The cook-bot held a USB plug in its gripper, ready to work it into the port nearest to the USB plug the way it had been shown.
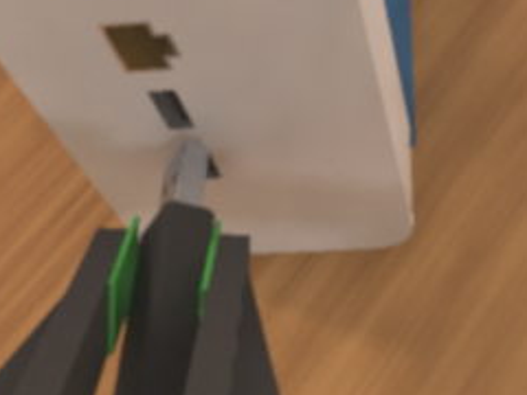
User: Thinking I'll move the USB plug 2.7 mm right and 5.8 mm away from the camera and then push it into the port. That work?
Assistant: No. Turn the USB plug 35° counterclockwise, as seen from its back end. Then make that move, and slide it straight in.

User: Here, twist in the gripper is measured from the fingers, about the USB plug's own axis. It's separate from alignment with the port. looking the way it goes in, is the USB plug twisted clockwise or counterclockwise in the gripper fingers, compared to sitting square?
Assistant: clockwise

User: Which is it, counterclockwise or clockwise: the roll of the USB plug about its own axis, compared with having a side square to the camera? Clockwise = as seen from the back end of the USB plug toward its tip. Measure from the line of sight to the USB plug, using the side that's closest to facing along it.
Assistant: Clockwise

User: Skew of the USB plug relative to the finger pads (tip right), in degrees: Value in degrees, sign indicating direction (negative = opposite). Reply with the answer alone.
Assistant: 0

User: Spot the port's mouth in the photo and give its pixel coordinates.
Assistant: (201, 162)

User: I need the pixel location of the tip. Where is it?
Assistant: (186, 157)

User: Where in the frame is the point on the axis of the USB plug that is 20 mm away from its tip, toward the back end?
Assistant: (170, 270)

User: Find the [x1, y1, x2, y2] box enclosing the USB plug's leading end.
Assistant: [164, 139, 210, 175]

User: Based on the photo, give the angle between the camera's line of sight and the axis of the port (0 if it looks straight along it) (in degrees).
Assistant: 63

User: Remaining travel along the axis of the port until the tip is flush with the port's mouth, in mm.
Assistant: 2.4 mm

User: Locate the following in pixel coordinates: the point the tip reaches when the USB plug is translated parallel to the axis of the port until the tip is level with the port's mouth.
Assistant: (188, 145)
